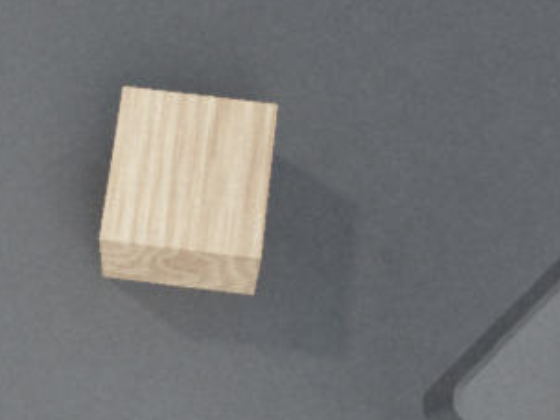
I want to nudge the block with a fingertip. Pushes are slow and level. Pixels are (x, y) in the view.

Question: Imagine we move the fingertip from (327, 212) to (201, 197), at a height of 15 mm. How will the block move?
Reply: It slides along with almost no turn.
